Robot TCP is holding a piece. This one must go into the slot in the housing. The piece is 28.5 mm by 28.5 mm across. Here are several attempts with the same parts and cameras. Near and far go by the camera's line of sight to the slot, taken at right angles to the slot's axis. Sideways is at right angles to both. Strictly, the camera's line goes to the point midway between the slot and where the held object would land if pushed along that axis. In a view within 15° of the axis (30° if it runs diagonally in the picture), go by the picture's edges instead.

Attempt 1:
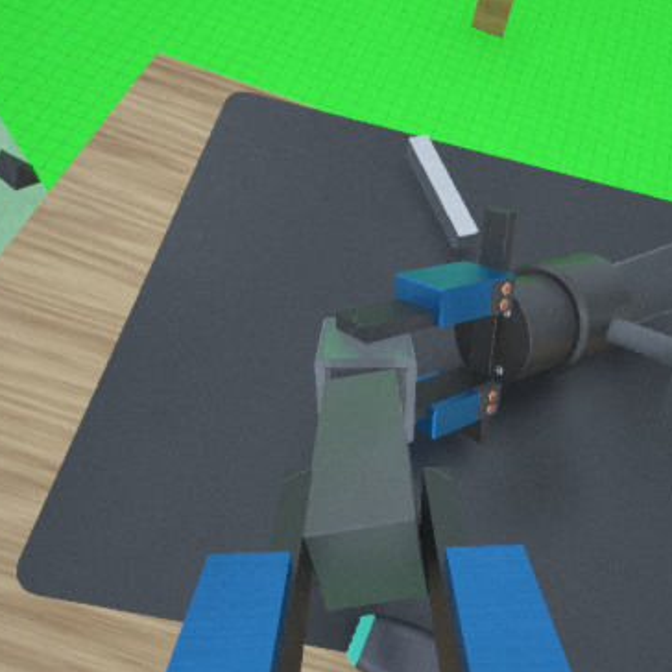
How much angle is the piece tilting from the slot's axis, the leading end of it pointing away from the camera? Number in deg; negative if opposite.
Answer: 0
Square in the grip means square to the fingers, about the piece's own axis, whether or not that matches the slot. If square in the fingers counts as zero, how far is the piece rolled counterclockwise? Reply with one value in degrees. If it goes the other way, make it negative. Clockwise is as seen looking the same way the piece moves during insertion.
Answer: 10
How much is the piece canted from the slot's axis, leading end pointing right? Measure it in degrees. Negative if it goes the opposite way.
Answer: 0
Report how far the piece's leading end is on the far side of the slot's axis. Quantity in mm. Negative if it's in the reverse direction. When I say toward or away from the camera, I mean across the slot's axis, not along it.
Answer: -2.7
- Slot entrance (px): (366, 403)
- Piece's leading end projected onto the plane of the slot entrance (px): (366, 397)

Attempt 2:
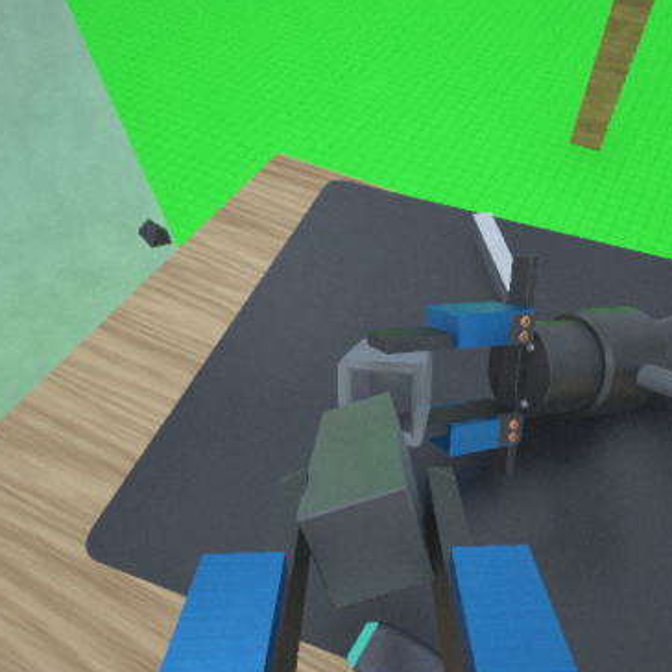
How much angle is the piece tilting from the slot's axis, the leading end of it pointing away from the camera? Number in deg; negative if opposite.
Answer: 7
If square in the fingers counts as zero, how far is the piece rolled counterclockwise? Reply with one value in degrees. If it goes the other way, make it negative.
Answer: 18
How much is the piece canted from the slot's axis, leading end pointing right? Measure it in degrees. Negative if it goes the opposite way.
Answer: -10
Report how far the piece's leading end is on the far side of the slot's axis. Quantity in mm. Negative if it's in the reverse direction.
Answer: 1.9
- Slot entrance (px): (380, 403)
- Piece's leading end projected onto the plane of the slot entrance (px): (380, 407)

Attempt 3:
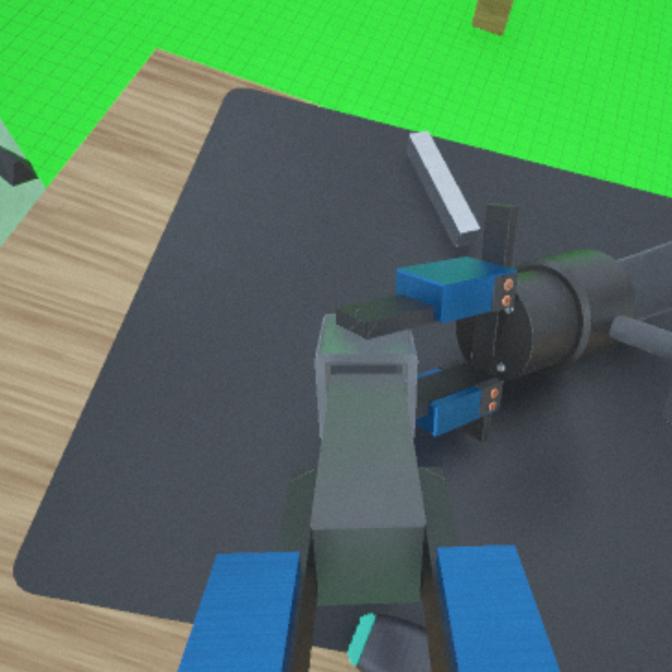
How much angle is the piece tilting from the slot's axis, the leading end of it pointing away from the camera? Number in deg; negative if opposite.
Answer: 0
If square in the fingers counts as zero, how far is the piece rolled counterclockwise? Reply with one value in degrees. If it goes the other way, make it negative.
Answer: 0
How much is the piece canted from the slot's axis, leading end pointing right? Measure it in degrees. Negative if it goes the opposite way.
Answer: 0
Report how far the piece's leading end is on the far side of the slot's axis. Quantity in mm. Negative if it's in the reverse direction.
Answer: 0.0
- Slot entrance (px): (367, 399)
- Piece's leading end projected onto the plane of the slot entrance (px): (367, 399)

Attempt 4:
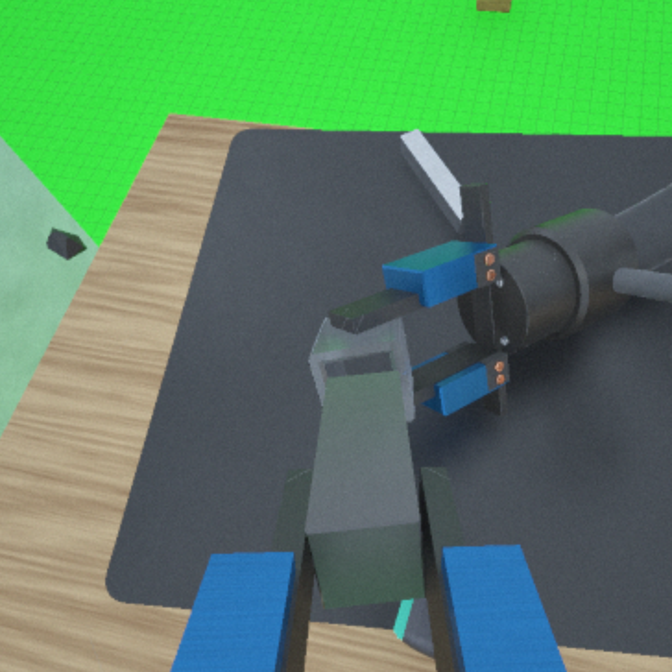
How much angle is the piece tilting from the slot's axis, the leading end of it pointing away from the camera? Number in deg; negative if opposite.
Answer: 0
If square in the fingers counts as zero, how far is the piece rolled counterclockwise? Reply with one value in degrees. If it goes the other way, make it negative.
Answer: 6
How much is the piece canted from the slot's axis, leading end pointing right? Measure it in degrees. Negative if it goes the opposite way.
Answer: -3
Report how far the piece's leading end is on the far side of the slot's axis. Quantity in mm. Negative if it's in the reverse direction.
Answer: -4.4
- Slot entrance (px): (363, 389)
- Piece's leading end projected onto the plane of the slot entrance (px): (369, 381)
